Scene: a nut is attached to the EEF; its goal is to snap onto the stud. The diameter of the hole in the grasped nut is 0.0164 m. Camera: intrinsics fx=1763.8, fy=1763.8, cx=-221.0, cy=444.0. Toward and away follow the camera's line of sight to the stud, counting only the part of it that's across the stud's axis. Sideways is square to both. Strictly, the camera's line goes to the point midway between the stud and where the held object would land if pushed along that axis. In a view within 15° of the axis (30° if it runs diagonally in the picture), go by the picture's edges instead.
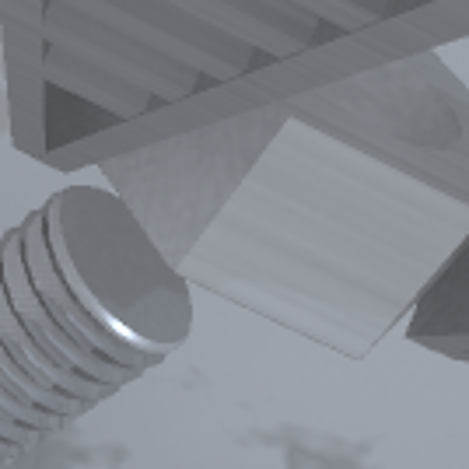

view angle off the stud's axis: 62°
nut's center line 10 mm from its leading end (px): [330, 114]
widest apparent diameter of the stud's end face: 184 px
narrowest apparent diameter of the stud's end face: 88 px
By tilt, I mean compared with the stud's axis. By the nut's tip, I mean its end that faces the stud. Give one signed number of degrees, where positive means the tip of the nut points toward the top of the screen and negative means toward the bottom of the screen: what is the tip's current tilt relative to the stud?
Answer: -16
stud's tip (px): [127, 263]
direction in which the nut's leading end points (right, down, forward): [-0.41, 0.68, 0.61]
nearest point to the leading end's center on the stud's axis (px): [229, 188]
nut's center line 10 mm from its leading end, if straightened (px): [358, 143]
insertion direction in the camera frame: [-0.60, 0.47, 0.65]
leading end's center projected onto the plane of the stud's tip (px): [144, 295]
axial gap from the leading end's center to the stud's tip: 10.5 mm
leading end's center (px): [249, 221]
